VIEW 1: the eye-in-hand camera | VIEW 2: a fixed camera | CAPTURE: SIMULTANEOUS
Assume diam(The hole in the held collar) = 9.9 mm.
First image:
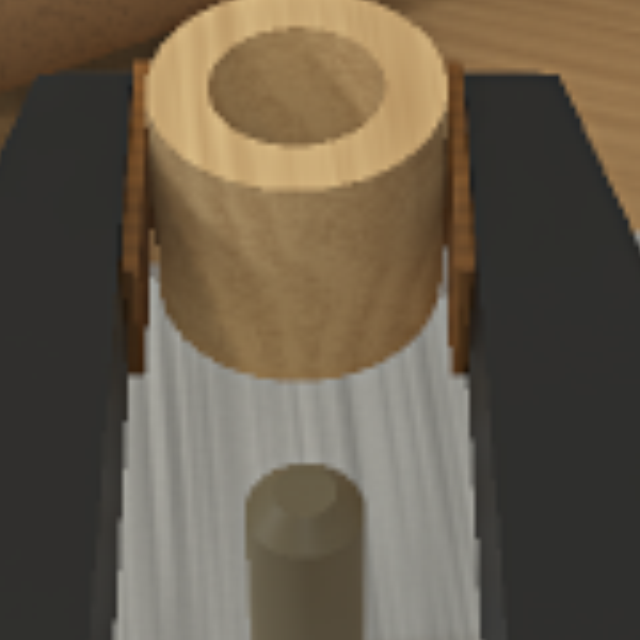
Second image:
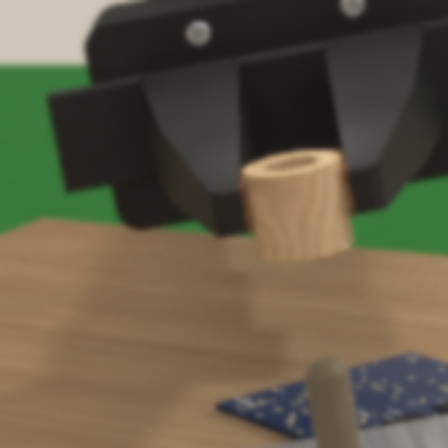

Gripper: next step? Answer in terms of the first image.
It's lined up and straight, so push it straight on.
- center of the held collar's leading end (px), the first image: (300, 280)
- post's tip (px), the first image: (304, 491)
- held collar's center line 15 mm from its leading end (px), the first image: (296, 92)
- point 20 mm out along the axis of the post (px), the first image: (300, 278)
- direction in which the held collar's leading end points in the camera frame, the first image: [0.01, 0.72, 0.70]
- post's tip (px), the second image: (324, 360)
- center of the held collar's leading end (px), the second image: (306, 248)
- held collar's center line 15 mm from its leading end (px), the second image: (292, 166)
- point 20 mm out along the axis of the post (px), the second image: (306, 252)
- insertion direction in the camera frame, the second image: [0.18, 0.96, 0.20]
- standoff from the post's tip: 20.5 mm
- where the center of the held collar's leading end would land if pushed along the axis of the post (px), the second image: (324, 359)
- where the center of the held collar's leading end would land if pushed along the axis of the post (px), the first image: (304, 499)
